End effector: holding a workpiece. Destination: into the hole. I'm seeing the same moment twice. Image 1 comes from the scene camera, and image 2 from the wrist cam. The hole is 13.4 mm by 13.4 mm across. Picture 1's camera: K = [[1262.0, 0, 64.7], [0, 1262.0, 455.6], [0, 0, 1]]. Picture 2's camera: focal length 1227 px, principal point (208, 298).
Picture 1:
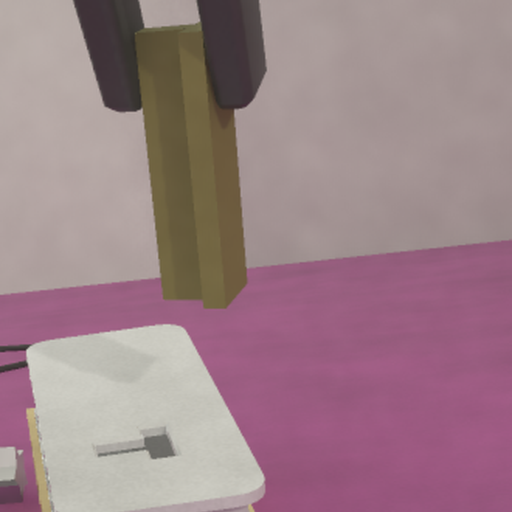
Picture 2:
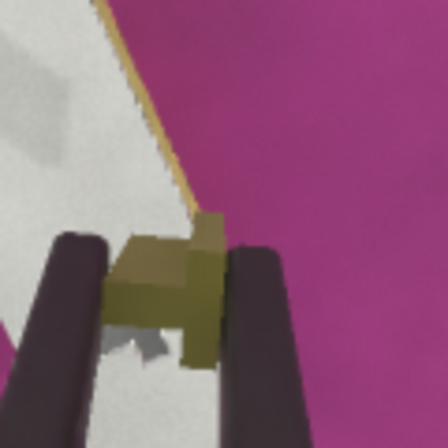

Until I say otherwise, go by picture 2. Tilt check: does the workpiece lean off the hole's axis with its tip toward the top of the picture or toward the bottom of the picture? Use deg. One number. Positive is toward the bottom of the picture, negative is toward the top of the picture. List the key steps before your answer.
Tip at (174, 254)
30 mm back along its center line: (166, 285)
If it were straight, that would be at (171, 284)
The difference has a component of 1.8 px toward the bottom of the picture
At about 8.32 px/mm, that's 1.8 / 8.32 = 0.2 mm
Its back end leans asin(0.2 / 30) = 0° that way
Final answer: 0

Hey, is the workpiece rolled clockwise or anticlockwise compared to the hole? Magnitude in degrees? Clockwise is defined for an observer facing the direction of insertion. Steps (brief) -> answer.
Across its tip, its midline runs from (130, 250) to (219, 257)
Matched to the hole, that would run from (134, 272) to (215, 235)
So it's rolled about 29° clockwise
Final answer: 29° clockwise

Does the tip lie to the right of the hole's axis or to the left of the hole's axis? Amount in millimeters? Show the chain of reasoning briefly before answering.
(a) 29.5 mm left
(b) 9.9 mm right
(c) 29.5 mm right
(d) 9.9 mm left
Tip at (174, 254), hole at (115, 333)
Gap along the axis ≈ 21.9 mm
Pushed straight in, it lands at (176, 238)
Its miss has a component of 61.5 px to the right
Scale that way ≈ 6.19 px/mm
Offset = 61.5 / 6.19 = 9.9 mm
Final answer: b

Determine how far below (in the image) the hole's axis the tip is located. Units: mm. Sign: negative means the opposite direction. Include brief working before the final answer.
Tip at (174, 254), hole at (115, 333)
Gap along the axis ≈ 21.9 mm
Pushed straight in, it lands at (176, 238)
Its miss has a component of 95.1 px toward the top of the picture
Scale that way ≈ 6.12 px/mm
Offset = 95.1 / 6.12 = 15.5 mm
Final answer: -15.5

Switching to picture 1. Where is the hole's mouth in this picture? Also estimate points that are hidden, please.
(134, 443)

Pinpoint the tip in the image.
(201, 295)

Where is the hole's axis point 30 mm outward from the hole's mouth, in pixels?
(117, 280)

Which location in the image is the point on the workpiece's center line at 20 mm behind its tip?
(191, 183)

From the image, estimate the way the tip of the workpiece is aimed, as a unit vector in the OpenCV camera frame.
[0.14, 0.90, 0.42]

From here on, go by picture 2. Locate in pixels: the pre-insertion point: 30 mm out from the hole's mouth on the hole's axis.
(102, 372)

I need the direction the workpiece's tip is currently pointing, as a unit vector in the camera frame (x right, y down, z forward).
[0.00, -0.16, 0.99]

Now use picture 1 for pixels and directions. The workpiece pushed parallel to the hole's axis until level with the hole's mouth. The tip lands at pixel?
(210, 409)
